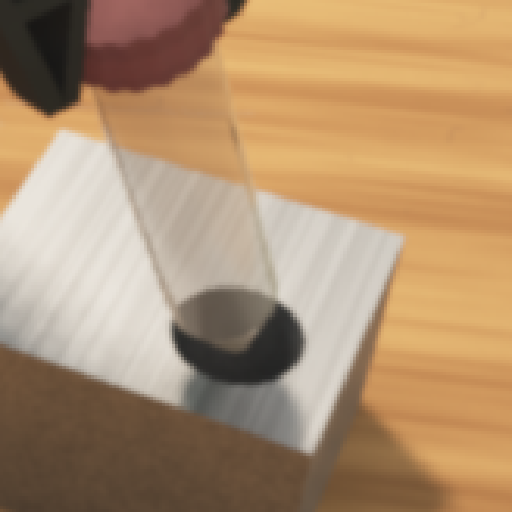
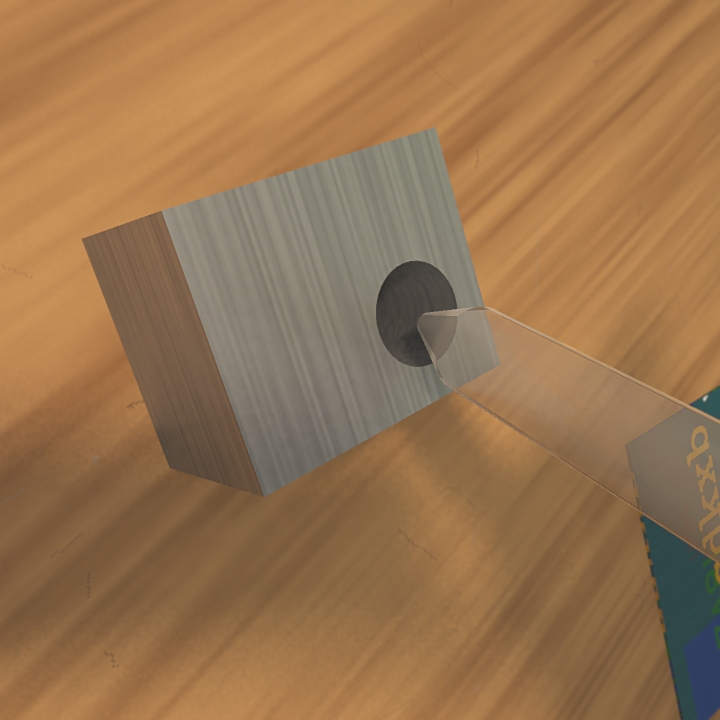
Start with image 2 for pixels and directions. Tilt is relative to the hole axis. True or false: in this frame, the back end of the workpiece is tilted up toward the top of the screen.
False
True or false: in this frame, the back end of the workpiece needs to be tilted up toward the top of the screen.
True
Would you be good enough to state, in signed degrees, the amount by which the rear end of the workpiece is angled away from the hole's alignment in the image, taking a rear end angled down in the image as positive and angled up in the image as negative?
+20°
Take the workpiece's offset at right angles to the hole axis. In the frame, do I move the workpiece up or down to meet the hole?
up
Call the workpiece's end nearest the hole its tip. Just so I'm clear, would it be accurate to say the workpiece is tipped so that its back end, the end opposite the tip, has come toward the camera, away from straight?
Yes
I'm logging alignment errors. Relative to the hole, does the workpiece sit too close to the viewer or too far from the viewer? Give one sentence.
It sits too far from the viewer.
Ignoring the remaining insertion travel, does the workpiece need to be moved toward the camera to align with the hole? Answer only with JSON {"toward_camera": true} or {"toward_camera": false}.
{"toward_camera": true}
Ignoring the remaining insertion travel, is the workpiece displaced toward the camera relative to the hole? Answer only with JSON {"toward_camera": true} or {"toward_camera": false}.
{"toward_camera": false}
